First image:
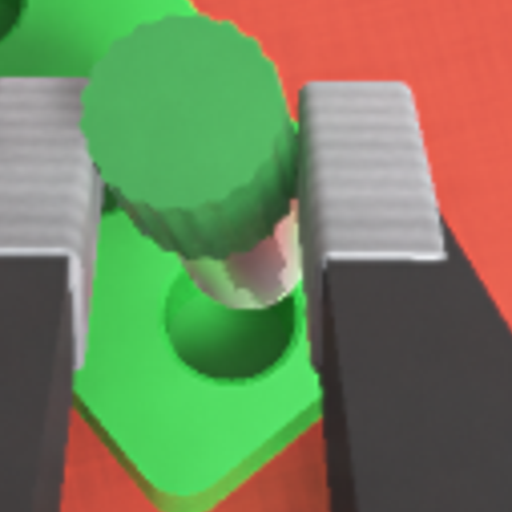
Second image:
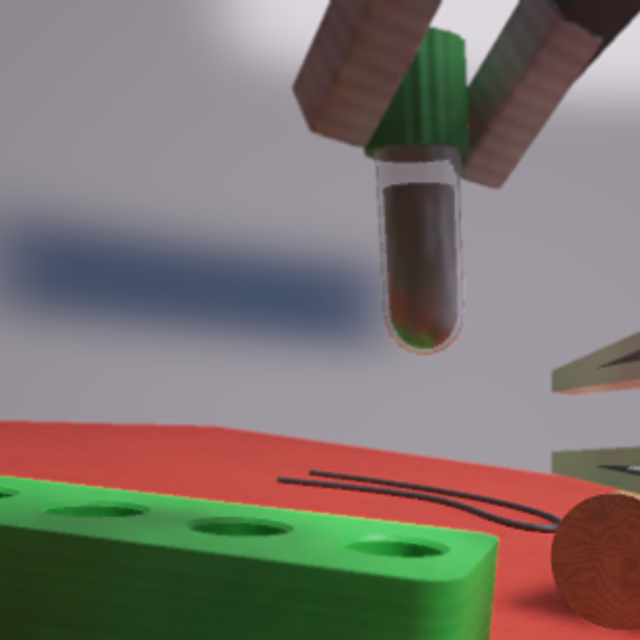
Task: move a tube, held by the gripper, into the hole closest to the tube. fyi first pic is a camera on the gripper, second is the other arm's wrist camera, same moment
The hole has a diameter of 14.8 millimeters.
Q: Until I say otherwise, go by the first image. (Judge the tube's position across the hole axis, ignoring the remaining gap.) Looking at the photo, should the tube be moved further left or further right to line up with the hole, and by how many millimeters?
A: Further left, 2 mm
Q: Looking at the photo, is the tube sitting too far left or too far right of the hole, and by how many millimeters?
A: Too far right, 2 mm
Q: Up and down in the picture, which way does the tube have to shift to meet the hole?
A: Up
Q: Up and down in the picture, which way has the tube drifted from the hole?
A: Down
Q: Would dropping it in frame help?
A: No
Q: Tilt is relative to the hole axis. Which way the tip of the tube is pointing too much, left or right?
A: It points too much to the right.
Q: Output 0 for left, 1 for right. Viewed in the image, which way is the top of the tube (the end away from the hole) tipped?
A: 0
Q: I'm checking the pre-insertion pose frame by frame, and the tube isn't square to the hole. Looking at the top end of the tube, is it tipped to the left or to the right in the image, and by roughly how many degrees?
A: To the left, about 9.2°
